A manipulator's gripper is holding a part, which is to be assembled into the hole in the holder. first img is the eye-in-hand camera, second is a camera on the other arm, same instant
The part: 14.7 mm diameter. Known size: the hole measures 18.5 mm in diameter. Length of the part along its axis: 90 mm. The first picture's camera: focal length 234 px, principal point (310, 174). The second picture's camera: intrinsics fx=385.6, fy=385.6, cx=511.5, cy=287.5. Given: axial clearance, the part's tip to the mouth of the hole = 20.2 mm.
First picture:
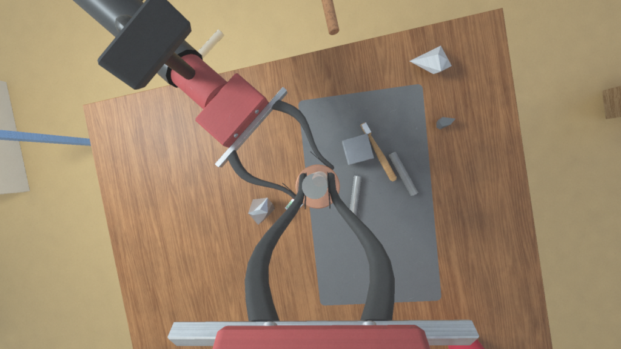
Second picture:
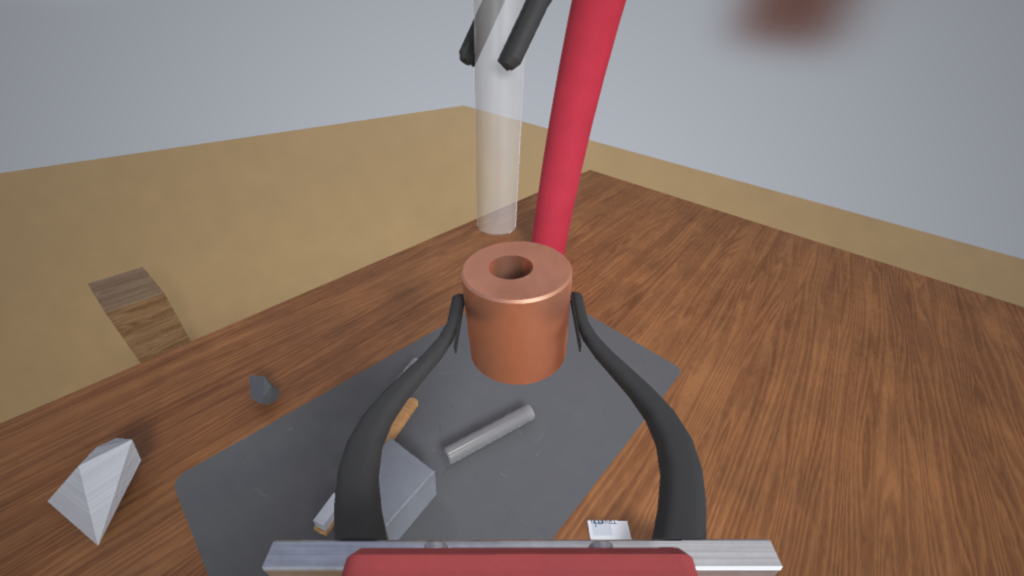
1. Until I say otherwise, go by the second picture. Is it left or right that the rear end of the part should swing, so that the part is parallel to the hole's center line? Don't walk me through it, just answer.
left
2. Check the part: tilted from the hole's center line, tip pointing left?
yes
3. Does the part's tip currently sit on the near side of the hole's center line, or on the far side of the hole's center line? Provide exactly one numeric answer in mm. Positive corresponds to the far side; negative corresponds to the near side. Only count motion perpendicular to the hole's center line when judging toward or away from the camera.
-3.5
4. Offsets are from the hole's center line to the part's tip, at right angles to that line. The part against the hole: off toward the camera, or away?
toward the camera
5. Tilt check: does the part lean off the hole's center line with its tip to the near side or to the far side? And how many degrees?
near side, 0.1°
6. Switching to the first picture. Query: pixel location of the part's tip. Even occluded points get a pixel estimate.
(320, 179)
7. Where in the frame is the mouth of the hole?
(319, 185)
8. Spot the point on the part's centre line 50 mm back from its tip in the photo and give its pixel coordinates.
(317, 182)
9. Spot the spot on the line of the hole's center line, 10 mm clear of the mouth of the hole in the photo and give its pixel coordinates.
(319, 185)
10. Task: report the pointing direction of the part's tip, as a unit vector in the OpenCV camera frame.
[0.07, -0.03, 1.00]
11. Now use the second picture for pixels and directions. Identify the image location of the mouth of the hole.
(510, 266)
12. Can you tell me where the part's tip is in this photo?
(496, 227)
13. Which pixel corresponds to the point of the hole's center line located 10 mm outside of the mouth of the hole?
(510, 245)
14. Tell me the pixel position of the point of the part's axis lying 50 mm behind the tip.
(499, 77)
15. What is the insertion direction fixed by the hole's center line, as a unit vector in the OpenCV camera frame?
[0.02, 0.81, 0.59]
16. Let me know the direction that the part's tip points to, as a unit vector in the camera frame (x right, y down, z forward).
[-0.04, 0.81, 0.58]
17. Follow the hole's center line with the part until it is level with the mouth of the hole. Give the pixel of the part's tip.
(498, 272)
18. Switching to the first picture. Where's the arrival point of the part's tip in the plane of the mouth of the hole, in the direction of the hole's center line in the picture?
(319, 179)
